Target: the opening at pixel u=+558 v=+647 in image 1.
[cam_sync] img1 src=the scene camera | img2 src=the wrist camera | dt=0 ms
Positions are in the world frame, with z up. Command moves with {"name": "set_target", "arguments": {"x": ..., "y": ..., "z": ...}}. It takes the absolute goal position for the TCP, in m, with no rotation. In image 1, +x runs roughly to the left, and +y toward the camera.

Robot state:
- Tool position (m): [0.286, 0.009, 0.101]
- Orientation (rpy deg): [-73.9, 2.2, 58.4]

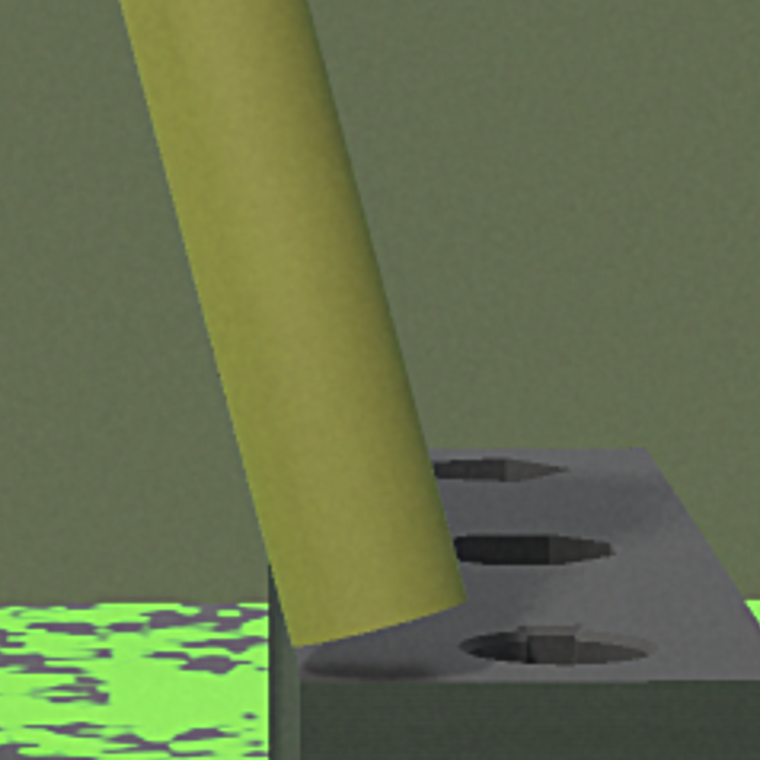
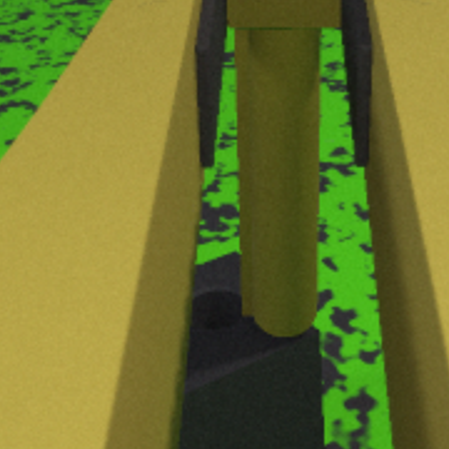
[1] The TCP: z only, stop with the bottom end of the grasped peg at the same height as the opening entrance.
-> {"name": "set_target", "arguments": {"x": 0.286, "y": 0.009, "z": 0.098}}
